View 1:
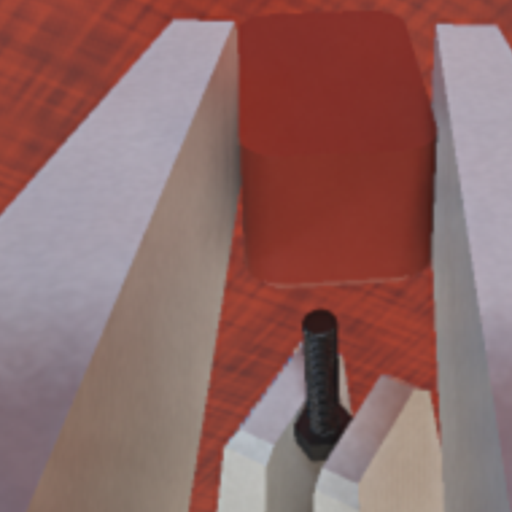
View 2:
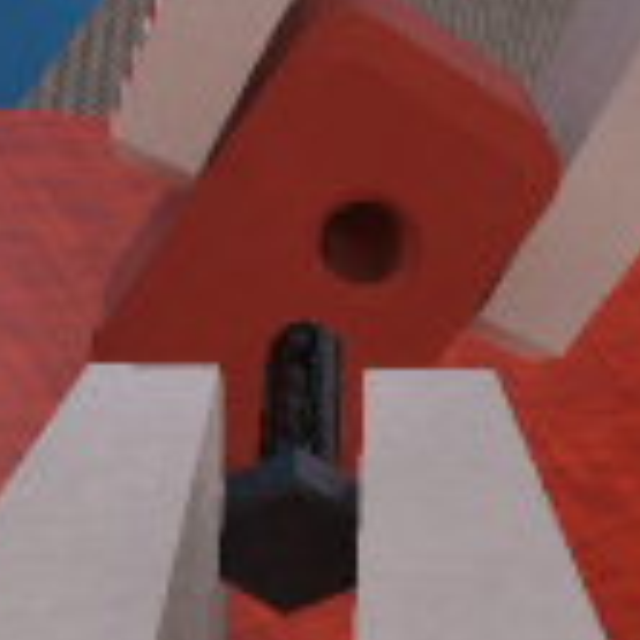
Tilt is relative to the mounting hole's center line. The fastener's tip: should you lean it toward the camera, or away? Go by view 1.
away
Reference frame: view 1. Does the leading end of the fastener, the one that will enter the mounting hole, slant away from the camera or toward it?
toward
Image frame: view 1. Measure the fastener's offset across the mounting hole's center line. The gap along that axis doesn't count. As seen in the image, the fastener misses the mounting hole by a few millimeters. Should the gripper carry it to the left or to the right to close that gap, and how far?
To the right, 2.3 mm
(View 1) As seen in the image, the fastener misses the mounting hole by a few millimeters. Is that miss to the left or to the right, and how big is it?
To the left, 2.3 mm
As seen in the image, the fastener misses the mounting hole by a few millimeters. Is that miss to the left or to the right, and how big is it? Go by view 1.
To the left, 2.3 mm
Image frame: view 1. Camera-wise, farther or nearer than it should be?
Farther
